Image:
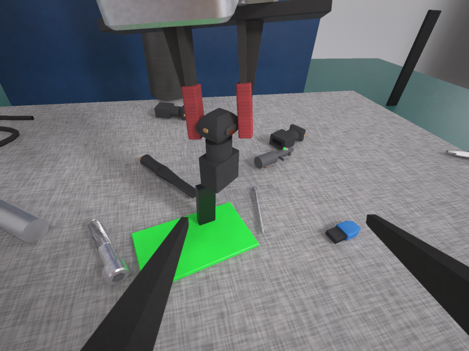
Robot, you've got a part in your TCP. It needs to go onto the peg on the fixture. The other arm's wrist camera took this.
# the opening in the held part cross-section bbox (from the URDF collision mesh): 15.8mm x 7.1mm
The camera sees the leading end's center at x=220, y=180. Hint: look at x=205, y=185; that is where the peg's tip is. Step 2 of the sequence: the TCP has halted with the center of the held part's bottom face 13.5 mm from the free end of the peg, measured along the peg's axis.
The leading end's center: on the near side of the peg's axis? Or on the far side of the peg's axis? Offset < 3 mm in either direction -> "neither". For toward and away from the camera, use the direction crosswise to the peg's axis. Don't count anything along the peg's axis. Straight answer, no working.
near side
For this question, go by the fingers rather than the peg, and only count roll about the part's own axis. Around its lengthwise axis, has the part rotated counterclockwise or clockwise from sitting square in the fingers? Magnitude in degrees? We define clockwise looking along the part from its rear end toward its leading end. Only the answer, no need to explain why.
clockwise, 32°
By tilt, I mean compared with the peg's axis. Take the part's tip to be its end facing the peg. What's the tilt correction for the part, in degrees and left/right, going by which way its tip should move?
2° left
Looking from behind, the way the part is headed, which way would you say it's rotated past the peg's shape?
Counterclockwise.
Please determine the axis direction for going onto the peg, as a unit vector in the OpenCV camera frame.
[-0.05, 0.80, 0.60]
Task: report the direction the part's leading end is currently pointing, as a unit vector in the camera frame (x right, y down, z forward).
[-0.01, 0.78, 0.62]
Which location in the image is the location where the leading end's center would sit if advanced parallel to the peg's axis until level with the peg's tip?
x=219, y=194
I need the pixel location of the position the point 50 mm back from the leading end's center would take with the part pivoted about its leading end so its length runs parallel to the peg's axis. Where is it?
x=221, y=114
